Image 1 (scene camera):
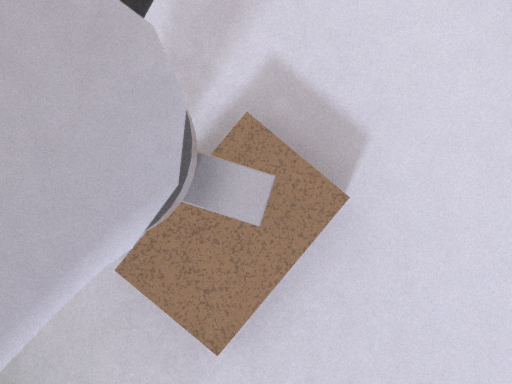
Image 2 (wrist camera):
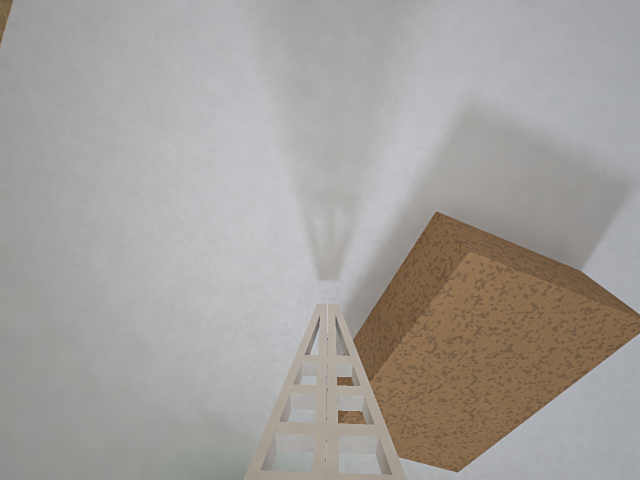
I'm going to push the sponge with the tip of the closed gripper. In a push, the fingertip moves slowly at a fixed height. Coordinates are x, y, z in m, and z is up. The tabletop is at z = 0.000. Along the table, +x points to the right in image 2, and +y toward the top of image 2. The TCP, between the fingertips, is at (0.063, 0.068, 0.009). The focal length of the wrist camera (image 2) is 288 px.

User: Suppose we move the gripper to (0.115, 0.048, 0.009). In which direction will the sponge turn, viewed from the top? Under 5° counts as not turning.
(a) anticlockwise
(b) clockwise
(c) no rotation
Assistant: c

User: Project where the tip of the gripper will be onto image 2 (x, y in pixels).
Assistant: (442, 346)

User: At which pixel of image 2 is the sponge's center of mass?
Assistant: (448, 358)
